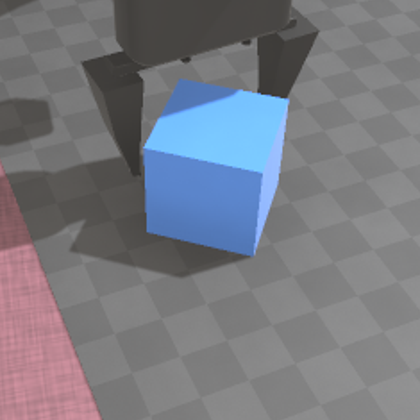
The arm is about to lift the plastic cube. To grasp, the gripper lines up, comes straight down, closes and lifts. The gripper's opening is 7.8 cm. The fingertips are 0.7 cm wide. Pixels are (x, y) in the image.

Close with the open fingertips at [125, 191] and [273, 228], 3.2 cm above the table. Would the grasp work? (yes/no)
no
